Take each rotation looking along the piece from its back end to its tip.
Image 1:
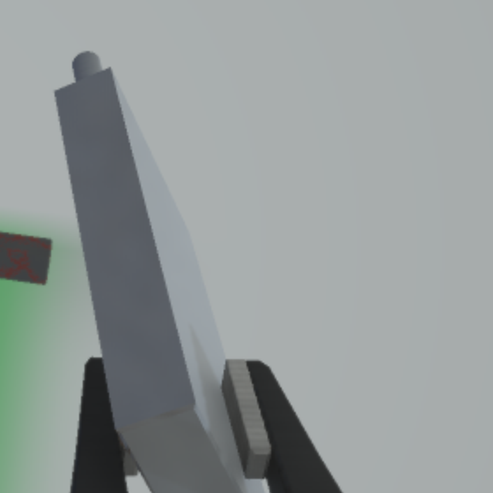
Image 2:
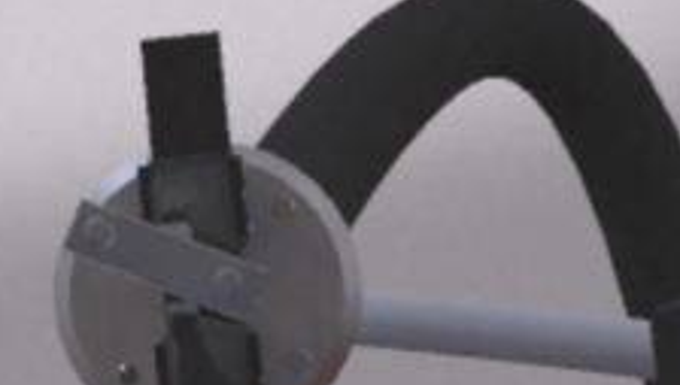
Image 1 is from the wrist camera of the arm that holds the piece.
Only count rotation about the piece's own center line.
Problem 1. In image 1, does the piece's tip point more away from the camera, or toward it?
Away
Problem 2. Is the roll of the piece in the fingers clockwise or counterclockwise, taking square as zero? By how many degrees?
27° counterclockwise
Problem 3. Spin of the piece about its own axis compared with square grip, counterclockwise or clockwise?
Counterclockwise
